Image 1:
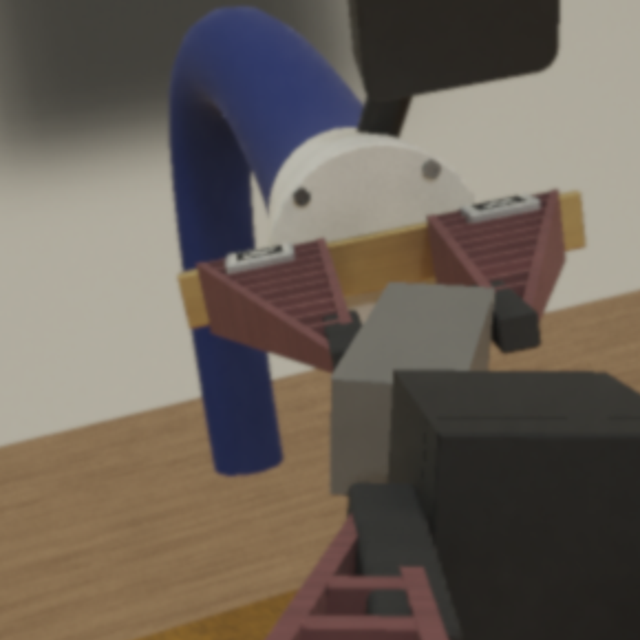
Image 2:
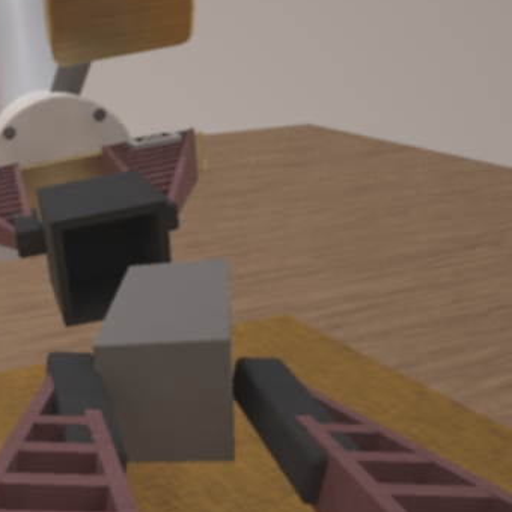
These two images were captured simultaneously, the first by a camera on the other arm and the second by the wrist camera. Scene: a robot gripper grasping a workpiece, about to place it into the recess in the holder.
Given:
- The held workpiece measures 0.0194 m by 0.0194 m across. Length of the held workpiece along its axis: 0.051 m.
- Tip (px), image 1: [393, 443]
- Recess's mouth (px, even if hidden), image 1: [491, 472]
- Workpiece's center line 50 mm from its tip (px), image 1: [437, 337]
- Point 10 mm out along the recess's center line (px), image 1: [474, 452]
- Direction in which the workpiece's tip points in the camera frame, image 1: [-0.26, 0.45, -0.85]
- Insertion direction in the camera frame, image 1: [0.03, 0.32, -0.95]
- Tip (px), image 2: [180, 307]
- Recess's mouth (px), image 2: [114, 266]
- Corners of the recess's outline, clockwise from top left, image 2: [61, 230], [157, 211], [164, 300], [73, 317]
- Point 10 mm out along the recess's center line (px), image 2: [122, 281]
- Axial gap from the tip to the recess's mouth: 23.4 mm
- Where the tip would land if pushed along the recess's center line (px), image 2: [154, 269]
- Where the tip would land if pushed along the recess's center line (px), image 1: [419, 491]

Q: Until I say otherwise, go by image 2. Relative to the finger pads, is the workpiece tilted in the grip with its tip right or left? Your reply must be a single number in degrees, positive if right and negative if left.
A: 16.5

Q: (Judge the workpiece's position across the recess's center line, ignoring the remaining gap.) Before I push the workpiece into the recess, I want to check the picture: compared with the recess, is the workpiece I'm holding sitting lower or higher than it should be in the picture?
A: lower

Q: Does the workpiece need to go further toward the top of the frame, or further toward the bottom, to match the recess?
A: Further toward the top

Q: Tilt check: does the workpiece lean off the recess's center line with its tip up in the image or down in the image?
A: Down

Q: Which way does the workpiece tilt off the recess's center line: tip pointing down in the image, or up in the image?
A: Down

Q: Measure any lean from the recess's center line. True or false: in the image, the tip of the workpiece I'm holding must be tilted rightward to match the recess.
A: False

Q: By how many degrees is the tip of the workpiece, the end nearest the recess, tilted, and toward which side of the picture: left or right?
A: 18.5° to the right

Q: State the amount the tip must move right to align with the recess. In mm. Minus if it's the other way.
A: -9.5

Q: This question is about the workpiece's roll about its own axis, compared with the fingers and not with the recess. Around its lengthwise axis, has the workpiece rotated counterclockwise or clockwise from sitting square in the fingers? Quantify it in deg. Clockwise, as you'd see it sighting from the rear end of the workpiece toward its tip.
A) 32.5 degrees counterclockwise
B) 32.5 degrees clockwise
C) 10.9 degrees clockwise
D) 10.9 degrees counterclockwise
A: D
